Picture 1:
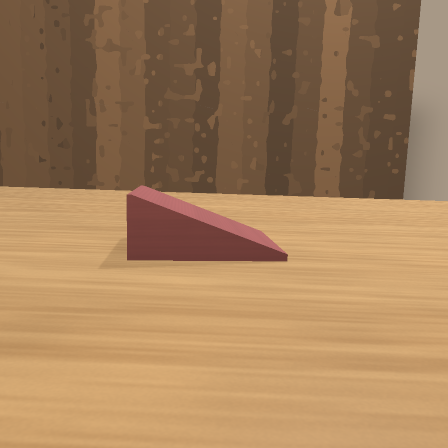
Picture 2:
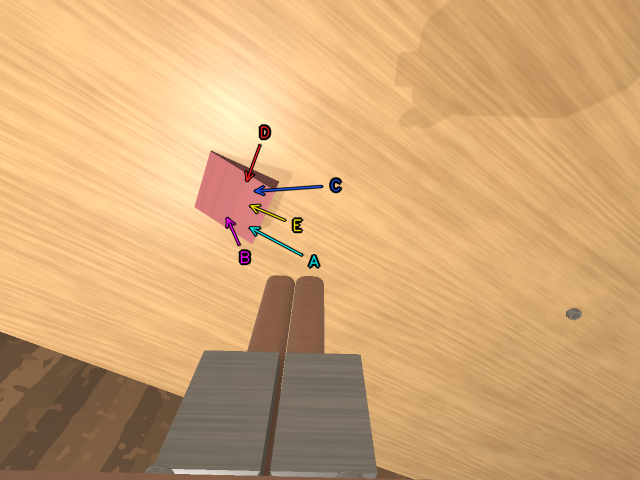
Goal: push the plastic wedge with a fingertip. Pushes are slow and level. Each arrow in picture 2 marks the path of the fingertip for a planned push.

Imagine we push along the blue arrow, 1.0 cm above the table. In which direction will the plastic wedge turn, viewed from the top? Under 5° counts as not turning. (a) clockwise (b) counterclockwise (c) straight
b
